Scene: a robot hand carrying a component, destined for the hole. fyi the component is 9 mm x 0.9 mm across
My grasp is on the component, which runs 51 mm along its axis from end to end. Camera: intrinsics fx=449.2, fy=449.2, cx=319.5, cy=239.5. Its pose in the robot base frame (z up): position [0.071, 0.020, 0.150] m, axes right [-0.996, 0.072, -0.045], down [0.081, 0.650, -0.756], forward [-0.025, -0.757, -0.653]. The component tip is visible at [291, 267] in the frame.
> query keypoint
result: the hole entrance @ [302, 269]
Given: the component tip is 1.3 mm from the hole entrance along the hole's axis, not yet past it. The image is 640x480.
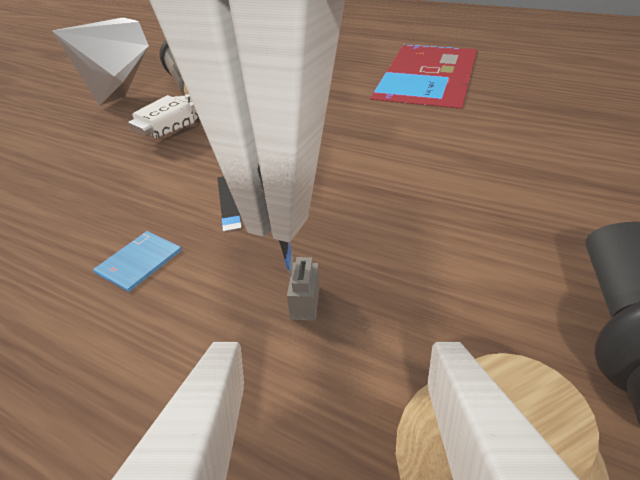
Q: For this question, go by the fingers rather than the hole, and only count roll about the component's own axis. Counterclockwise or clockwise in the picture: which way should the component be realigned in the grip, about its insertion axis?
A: clockwise

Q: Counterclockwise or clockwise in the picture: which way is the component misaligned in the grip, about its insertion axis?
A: counterclockwise

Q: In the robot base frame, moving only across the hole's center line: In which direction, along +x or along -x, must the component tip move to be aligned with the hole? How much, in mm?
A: 4.0 mm -x

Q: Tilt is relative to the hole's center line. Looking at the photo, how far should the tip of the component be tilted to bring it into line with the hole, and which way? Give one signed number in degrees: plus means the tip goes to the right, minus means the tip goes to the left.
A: -6°

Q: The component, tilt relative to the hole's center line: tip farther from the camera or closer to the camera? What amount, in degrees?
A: 5 deg farther

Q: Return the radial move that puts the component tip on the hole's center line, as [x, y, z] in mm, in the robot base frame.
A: [-4.0, 0.5, 0.0]

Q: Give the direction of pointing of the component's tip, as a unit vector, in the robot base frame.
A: [-0.10, -0.09, -0.99]
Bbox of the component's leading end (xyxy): [289, 258, 293, 276]
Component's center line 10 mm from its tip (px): [286, 250]
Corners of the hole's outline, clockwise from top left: [301, 260], [306, 261], [303, 279], [297, 279]
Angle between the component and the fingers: 11 deg
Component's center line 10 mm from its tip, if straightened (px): [289, 248]
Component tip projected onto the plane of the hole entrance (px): [291, 269]
